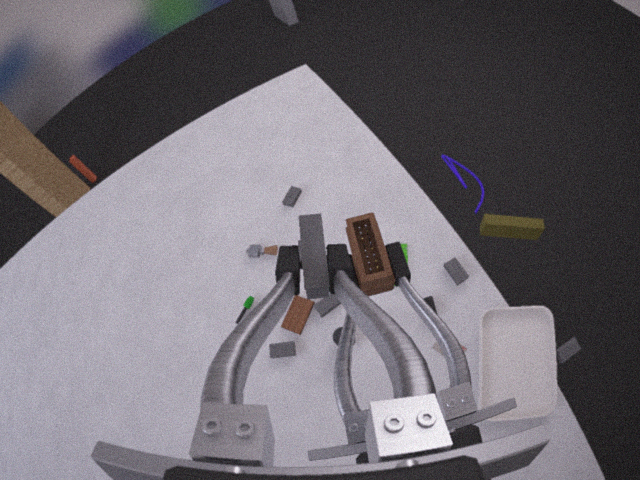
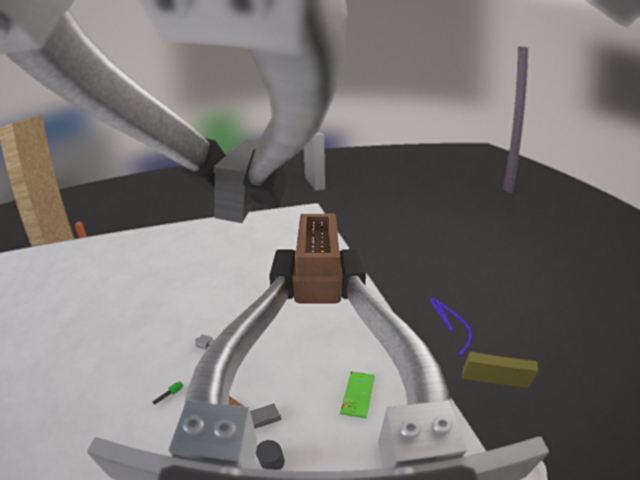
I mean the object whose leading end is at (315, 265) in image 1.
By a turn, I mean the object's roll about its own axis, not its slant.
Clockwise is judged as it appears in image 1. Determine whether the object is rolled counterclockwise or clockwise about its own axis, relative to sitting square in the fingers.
Counterclockwise
